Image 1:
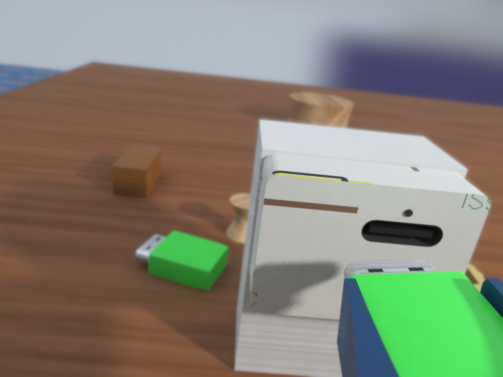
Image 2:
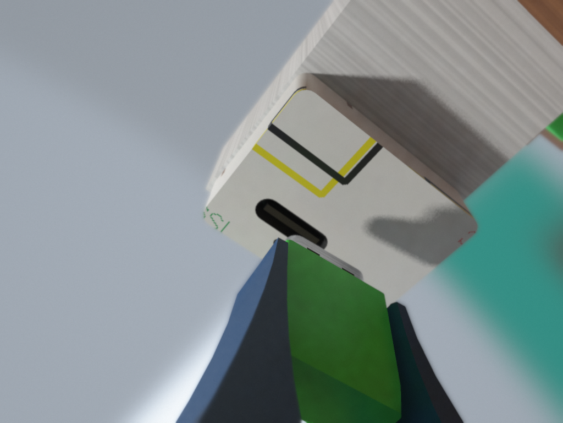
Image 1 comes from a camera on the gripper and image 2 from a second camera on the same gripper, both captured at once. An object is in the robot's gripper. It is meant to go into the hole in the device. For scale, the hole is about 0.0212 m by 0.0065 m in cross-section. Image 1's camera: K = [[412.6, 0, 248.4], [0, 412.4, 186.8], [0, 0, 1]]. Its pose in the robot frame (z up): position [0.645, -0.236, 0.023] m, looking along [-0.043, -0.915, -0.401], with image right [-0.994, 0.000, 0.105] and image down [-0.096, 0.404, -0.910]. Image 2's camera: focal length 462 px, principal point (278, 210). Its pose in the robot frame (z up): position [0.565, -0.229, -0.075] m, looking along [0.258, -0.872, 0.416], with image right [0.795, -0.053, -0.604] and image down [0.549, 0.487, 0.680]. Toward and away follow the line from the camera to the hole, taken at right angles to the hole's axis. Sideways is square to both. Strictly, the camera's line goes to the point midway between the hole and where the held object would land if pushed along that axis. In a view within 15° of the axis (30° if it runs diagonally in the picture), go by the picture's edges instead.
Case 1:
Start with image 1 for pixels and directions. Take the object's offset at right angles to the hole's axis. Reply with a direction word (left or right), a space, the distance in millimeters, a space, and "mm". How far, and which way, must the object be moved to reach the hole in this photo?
right 7.5 mm
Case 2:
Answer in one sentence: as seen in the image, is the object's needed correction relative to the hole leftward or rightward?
Its needed correction is rightward.
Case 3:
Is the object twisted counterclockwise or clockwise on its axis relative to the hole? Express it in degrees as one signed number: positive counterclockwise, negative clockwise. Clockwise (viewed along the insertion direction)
6.1
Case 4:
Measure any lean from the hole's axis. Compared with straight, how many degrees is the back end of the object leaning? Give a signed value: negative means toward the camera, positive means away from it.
+2.0°
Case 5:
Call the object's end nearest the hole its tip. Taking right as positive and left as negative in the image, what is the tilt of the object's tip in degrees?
-2.4°
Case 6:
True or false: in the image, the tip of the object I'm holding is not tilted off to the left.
False
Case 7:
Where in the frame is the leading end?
(387, 270)
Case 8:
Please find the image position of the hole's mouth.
(402, 233)
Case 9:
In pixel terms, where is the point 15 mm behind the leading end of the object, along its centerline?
(414, 315)
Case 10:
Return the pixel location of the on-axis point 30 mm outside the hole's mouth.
(456, 313)
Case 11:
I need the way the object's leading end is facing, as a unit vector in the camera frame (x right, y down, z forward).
[-0.05, -0.41, 0.91]
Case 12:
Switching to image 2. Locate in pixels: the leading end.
(323, 261)
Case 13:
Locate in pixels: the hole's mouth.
(291, 226)
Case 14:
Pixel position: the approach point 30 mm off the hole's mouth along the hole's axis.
(287, 307)
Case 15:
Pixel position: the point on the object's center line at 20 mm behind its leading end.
(322, 321)
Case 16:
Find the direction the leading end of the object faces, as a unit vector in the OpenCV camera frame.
[0.09, -0.46, 0.89]
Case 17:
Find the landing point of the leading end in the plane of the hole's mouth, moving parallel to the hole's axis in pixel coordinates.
(321, 232)
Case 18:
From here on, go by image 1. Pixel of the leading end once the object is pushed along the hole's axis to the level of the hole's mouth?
(372, 242)
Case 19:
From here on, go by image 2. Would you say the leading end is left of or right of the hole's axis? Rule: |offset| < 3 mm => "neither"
Right
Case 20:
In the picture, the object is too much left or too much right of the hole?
Too much right
